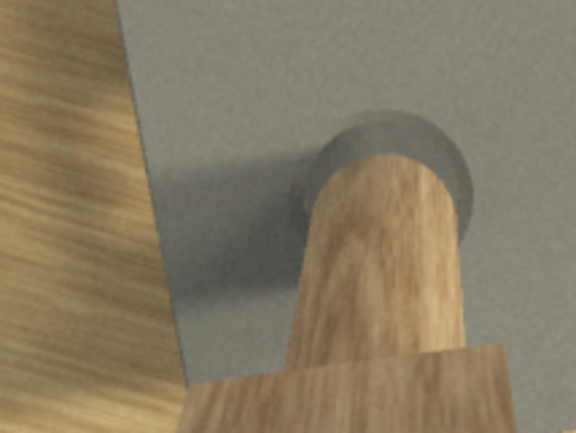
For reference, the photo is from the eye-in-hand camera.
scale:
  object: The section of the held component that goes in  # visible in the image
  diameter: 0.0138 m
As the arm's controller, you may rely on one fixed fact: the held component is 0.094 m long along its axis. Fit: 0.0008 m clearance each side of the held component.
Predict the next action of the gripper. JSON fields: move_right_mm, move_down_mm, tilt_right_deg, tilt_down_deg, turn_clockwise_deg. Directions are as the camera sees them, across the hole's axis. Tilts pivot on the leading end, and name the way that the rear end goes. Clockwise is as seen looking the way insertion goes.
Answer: {"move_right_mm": -0.3, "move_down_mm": -0.6, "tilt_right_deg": 0, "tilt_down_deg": 0, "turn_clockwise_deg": 0}

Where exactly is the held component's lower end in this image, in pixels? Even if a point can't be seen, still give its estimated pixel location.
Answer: (383, 221)

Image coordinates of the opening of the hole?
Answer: (381, 199)

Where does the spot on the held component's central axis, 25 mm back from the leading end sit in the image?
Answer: (379, 298)

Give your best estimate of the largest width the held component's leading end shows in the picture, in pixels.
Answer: 122 px

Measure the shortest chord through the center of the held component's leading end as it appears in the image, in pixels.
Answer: 117 px

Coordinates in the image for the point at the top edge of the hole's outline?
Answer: (384, 123)

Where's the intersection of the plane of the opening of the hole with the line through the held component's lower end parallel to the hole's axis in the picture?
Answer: (384, 205)
